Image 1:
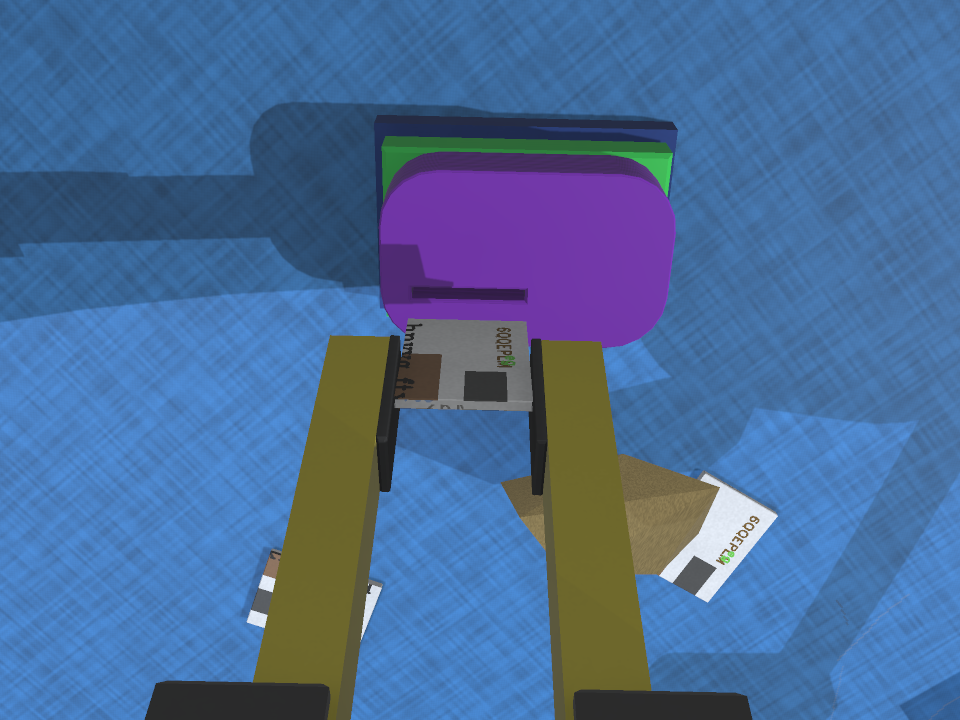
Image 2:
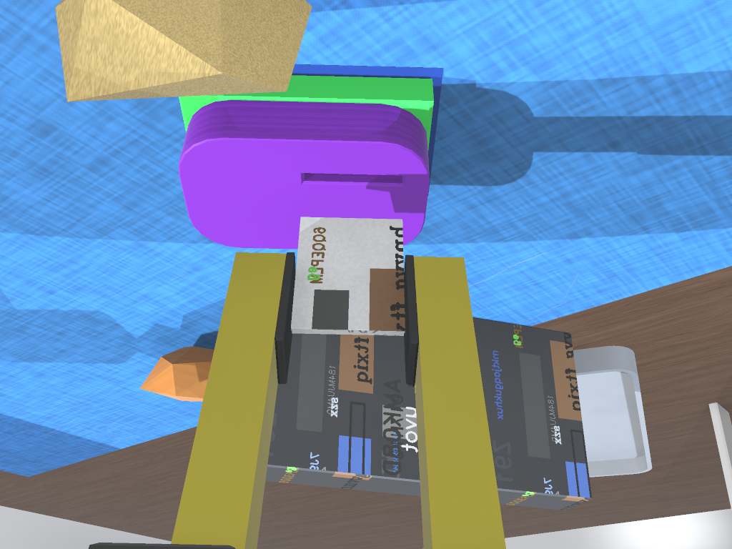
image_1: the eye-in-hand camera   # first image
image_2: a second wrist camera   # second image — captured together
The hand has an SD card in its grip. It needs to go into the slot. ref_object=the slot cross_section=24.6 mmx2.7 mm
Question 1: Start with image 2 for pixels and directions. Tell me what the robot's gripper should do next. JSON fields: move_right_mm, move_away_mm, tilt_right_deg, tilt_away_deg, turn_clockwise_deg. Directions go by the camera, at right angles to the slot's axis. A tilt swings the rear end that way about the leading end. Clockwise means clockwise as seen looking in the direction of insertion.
{"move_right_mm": 0.0, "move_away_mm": 0.3, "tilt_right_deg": 0, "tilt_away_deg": 0, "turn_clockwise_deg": 0}
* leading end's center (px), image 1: [467, 324]
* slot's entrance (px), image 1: [468, 294]
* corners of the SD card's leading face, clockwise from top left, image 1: [408, 318], [526, 320], [525, 330], [408, 327]
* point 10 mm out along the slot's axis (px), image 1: [467, 314]
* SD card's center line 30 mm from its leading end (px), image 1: [463, 399]
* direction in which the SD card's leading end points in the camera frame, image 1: [0.01, -0.47, 0.88]
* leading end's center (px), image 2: [351, 220]
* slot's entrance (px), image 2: [353, 179]
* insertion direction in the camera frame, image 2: [0.02, -0.78, 0.63]
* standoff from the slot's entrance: 13.9 mm
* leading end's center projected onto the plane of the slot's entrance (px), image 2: [353, 179]
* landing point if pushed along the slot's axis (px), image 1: [468, 296]
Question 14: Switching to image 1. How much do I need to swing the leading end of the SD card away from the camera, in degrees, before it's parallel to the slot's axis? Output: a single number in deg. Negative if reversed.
0
